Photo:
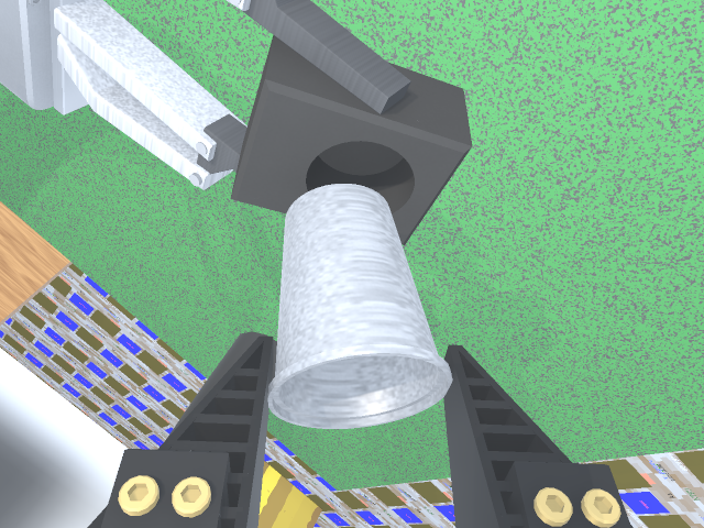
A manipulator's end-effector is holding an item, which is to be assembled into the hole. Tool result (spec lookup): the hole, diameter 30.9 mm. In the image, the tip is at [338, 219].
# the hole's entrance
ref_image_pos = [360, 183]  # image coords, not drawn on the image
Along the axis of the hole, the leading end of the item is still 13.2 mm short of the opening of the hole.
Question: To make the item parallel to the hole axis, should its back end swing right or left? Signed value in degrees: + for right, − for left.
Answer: -8
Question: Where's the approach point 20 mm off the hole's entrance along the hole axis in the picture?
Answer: [358, 236]
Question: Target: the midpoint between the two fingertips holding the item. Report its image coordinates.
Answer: [359, 353]
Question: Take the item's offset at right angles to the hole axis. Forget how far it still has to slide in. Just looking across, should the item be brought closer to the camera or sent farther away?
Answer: closer
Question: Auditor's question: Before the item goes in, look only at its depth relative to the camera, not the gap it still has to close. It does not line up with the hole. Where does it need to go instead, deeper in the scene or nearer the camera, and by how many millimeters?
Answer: Nearer the camera, 1.2 mm
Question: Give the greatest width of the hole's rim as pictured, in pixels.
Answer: 108
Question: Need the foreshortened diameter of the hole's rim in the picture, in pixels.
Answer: 79
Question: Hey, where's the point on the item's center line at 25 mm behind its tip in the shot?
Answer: [348, 297]
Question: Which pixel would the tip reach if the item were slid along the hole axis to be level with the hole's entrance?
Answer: [340, 186]
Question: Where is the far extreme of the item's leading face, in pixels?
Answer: [337, 251]
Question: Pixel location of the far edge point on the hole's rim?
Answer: [357, 220]
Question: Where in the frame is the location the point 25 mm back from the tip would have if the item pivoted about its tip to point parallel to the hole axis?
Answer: [333, 295]
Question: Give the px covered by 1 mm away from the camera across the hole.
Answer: 2.6
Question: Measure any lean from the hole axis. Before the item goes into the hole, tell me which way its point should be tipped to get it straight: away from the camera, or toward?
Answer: Away
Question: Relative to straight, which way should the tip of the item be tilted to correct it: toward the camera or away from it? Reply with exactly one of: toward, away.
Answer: away
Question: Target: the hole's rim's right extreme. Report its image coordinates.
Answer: [414, 186]
